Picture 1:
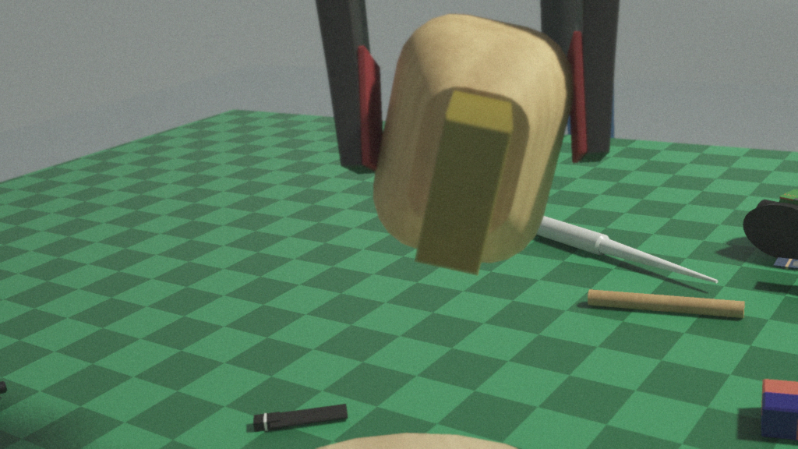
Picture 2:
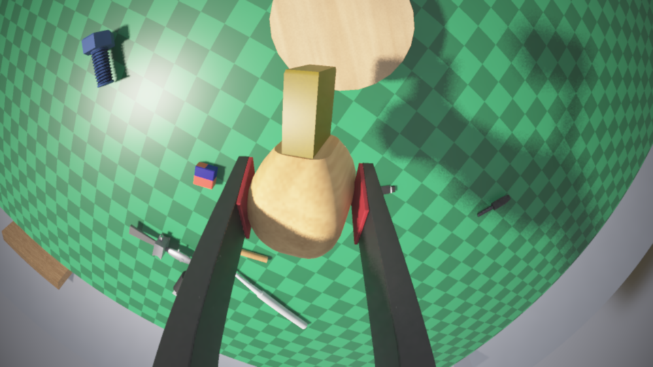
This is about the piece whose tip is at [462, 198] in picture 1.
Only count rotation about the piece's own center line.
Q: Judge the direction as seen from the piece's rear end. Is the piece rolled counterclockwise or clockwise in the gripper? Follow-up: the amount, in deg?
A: 16° counterclockwise
